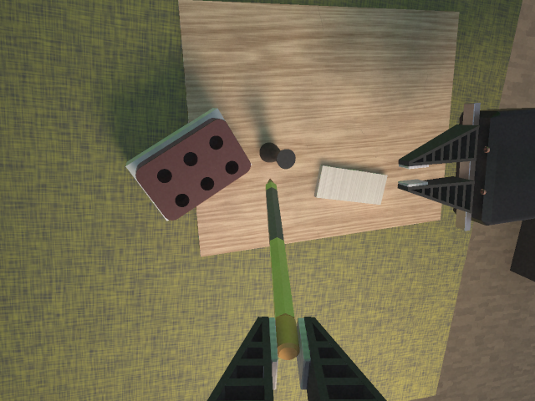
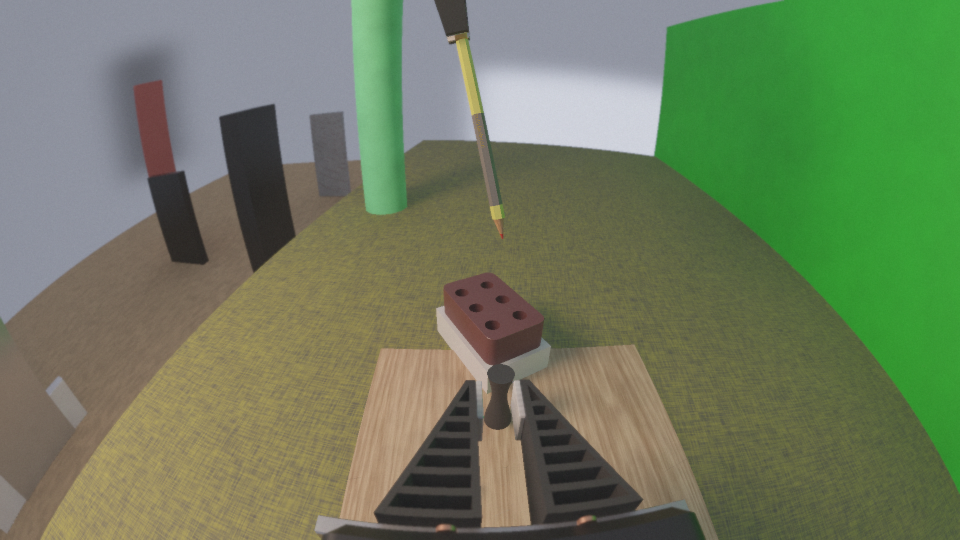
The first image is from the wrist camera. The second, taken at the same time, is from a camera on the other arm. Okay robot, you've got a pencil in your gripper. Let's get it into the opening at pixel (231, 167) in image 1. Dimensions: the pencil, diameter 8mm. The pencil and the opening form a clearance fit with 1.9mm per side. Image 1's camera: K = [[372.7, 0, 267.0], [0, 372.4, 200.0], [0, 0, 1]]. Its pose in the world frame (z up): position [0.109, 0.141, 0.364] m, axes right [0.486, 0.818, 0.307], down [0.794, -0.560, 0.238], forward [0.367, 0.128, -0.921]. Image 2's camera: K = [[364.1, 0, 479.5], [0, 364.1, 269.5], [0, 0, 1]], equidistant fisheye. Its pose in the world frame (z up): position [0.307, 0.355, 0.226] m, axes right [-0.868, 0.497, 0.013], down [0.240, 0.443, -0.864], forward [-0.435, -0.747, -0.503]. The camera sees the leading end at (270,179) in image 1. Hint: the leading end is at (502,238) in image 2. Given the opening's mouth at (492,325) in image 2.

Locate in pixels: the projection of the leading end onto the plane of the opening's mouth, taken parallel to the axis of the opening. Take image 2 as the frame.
(497,332)

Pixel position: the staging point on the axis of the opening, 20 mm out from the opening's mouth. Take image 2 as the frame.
(493,303)

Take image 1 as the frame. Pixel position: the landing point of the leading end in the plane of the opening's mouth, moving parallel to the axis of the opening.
(242,162)

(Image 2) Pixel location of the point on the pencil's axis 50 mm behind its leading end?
(487,160)

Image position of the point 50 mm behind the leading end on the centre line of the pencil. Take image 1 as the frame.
(273,214)

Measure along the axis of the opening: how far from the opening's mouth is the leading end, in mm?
76.7 mm

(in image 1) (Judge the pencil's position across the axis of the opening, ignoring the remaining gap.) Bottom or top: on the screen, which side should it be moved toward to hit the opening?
bottom

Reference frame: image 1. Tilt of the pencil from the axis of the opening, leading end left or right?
Right

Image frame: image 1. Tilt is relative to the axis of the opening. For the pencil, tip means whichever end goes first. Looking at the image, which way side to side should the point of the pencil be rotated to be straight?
Left

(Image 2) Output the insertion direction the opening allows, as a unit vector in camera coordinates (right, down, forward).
[-0.01, 0.86, 0.50]

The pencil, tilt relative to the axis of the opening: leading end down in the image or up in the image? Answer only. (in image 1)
Up

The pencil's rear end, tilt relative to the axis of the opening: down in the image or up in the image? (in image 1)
Down

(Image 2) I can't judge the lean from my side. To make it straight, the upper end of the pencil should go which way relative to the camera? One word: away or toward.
toward
